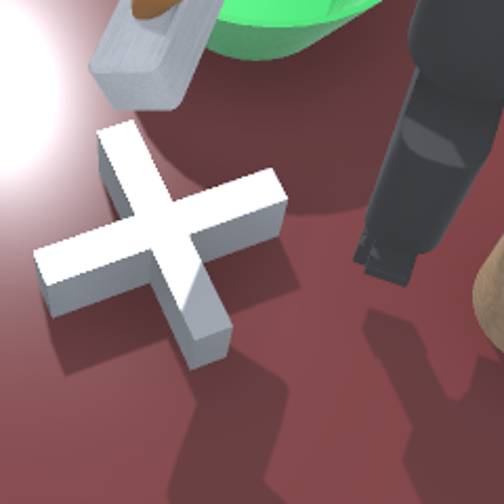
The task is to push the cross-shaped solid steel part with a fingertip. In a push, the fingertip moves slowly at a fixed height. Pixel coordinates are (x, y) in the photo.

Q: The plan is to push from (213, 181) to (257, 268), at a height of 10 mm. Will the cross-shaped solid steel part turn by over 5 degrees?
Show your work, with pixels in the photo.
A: In the photo, it goes mostly down.
The center of mass is at (161, 243). Projected to the push's height, it's at (160, 250).
The push's line passes right of the center of mass.
Pushing down, right of the center of mass, turns it clockwise.
Answer: Yes.
